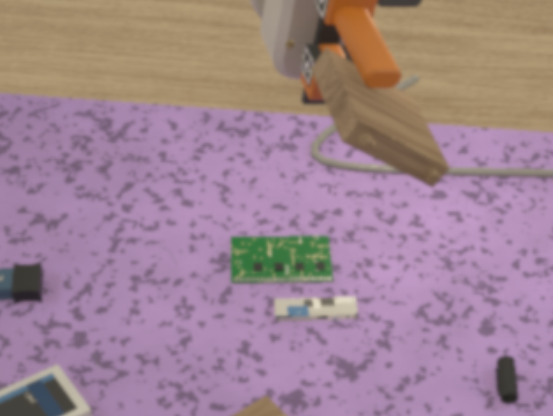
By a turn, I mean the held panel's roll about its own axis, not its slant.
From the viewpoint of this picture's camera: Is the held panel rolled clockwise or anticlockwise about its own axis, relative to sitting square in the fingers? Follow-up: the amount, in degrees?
Clockwise, 26.4°
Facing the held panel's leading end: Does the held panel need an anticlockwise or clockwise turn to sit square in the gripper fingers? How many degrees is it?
Anticlockwise, 26.4°
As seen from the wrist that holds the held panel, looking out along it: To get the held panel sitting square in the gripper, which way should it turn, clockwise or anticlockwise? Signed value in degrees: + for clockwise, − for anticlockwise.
26.4
